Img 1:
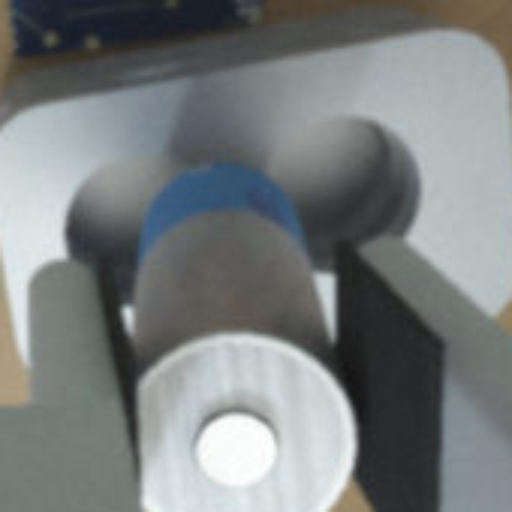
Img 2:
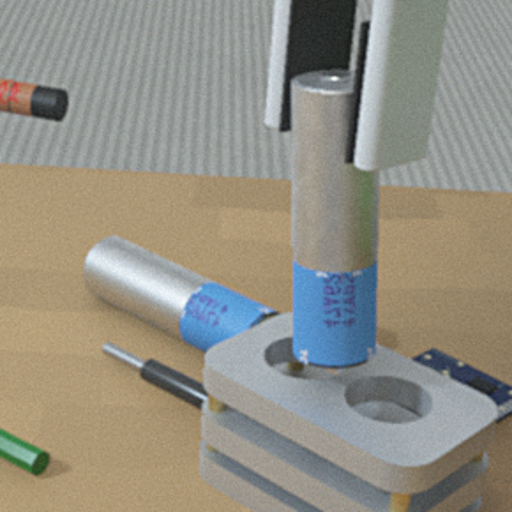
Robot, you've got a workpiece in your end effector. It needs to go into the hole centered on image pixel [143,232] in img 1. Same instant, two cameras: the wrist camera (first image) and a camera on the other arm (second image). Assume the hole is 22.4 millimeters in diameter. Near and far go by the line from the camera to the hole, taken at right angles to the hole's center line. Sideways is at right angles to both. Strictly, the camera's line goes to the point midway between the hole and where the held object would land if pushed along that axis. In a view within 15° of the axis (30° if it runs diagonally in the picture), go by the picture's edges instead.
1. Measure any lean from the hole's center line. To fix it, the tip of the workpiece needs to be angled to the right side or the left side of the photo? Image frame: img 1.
It needs to be angled to the left side.
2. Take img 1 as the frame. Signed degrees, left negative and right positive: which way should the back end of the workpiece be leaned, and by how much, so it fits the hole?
+6°
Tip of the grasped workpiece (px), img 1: (220, 238)
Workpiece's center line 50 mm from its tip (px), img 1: (230, 367)
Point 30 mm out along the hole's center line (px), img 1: (165, 293)
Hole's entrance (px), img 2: (306, 357)
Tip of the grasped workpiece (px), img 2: (334, 351)
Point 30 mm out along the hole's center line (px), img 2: (316, 254)
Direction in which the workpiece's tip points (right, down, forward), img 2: [0.00, 0.91, 0.42]
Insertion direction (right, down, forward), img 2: [-0.08, 0.87, 0.49]
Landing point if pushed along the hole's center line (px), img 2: (332, 373)
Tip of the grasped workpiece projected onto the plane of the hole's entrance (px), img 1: (214, 227)
